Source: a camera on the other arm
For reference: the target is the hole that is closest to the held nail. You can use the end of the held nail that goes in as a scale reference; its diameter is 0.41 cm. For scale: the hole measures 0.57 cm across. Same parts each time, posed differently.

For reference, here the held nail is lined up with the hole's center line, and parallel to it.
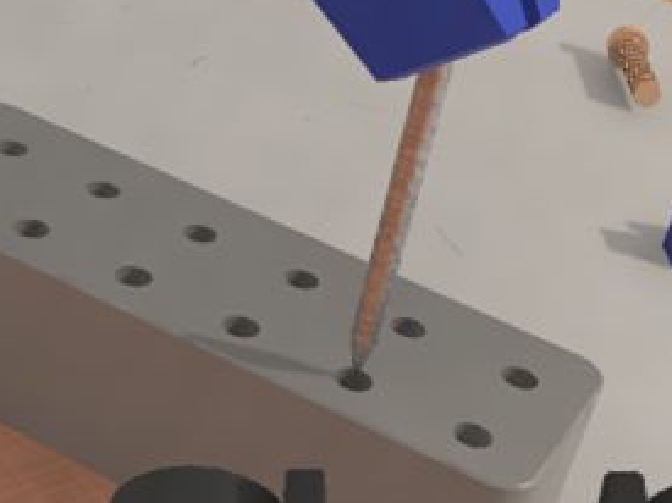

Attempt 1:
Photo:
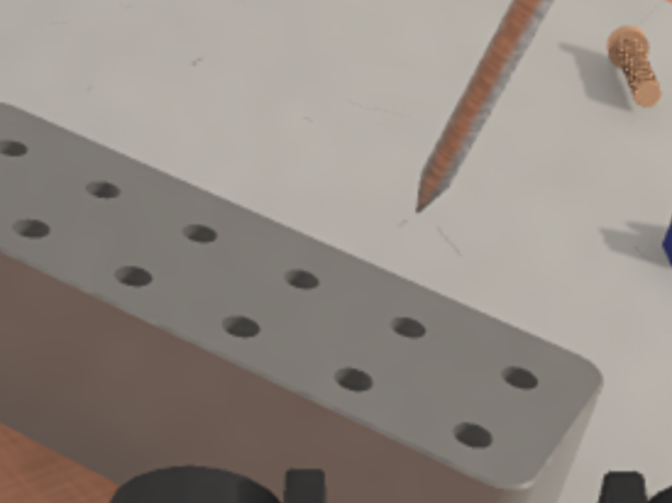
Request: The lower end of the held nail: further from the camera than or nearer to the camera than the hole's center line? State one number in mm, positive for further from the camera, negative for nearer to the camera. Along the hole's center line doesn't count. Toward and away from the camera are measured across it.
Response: -1

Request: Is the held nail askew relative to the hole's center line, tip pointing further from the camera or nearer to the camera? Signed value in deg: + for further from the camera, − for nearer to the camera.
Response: 16

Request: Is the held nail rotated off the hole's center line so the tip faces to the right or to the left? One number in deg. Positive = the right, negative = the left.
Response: -10

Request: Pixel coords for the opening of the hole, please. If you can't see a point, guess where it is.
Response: (353, 379)

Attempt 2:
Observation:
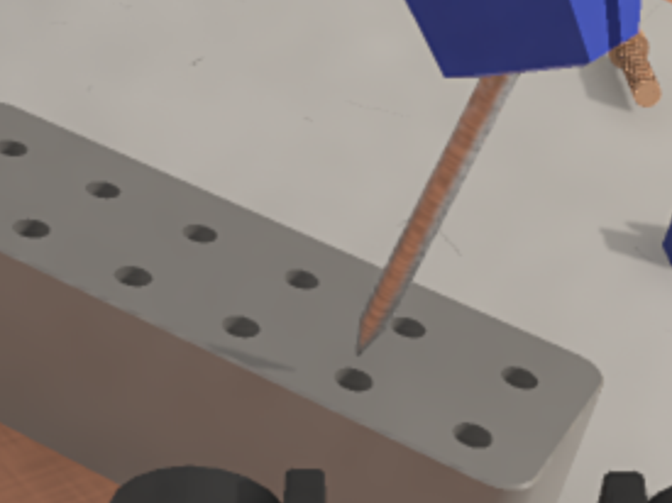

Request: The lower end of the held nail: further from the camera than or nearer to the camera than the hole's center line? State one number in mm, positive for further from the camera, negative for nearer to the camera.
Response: -1

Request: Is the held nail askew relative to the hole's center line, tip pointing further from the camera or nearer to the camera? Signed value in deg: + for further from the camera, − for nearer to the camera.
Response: 3

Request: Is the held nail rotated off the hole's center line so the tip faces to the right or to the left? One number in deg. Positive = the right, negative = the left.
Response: -10

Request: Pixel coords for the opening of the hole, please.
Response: (353, 379)

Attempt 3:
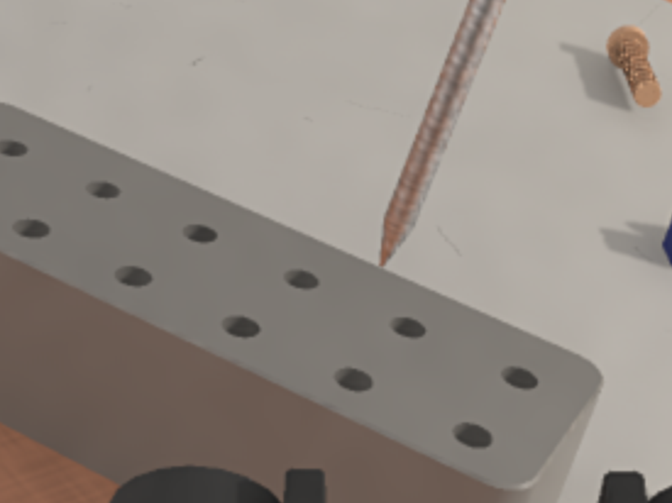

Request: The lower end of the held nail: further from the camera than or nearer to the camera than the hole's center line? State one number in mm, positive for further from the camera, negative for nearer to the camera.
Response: -5

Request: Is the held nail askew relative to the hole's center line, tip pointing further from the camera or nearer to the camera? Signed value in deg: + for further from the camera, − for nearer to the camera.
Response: -12

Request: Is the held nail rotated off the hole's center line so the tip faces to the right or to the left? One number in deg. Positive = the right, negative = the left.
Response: -7

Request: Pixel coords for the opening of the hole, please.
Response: (353, 379)
